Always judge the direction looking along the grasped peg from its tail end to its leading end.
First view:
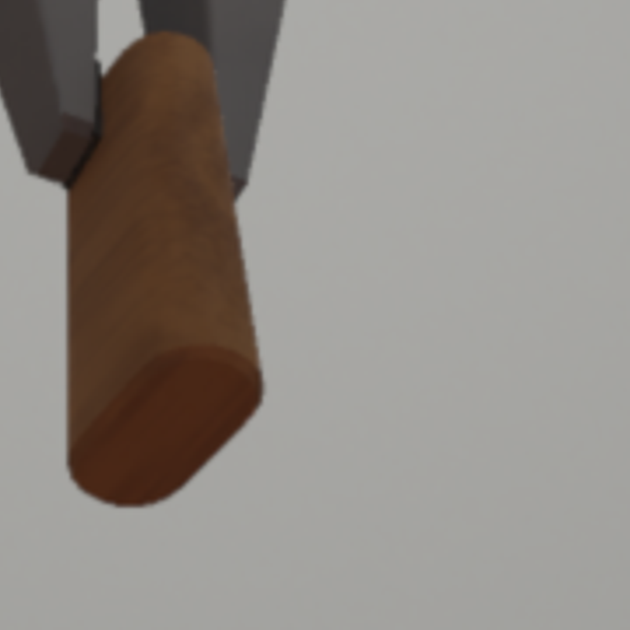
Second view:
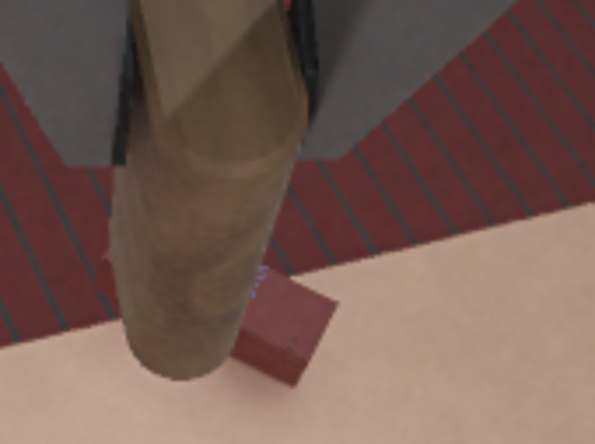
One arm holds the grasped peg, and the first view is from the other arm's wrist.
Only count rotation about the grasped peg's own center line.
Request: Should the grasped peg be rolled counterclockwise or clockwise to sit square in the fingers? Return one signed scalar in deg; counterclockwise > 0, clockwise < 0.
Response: -7
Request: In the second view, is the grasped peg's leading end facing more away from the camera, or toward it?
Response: Away
